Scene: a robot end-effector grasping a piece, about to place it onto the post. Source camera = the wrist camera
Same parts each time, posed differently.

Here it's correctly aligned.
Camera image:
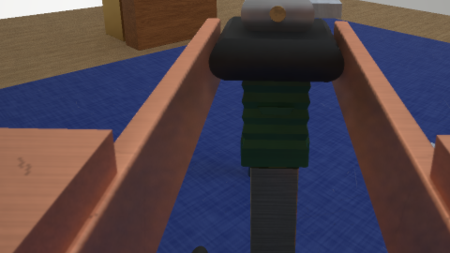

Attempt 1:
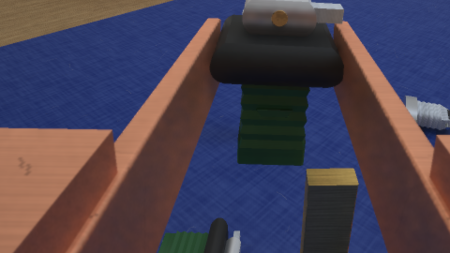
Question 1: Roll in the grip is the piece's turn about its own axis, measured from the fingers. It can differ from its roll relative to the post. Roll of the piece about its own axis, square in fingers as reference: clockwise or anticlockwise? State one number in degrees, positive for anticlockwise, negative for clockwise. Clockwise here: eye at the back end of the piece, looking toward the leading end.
1
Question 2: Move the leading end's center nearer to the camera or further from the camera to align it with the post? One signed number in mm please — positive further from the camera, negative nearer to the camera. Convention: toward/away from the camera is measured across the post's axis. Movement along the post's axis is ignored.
-8
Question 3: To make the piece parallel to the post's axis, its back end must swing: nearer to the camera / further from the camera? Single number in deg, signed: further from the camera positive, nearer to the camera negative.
-4
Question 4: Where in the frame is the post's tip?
[331, 176]
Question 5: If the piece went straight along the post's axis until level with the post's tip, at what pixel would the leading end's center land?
[270, 155]

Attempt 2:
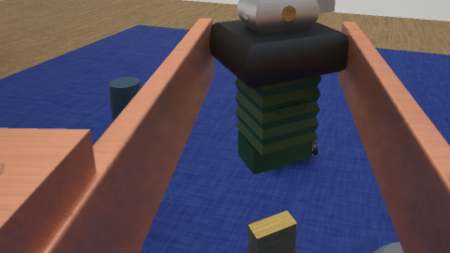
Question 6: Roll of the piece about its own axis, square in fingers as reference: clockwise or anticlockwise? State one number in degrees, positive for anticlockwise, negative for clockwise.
28
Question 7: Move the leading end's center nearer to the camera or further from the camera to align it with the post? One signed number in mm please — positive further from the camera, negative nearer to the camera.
0
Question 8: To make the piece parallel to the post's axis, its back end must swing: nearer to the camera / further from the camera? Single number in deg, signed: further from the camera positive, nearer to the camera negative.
0
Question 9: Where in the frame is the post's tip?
[272, 223]
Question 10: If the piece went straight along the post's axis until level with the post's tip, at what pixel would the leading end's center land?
[273, 223]

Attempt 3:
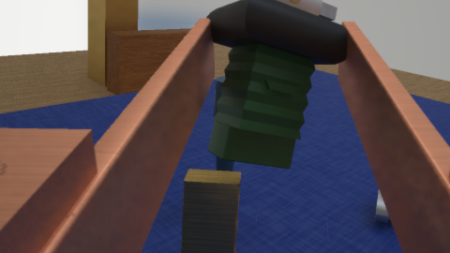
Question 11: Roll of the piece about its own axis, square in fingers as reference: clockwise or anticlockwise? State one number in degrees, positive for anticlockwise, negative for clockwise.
29
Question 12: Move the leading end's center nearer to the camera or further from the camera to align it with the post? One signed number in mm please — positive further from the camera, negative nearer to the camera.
2
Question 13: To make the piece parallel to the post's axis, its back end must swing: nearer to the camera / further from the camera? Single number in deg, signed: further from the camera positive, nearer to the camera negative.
-18
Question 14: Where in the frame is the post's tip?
[213, 176]
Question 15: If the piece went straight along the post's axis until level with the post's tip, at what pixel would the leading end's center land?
[247, 180]
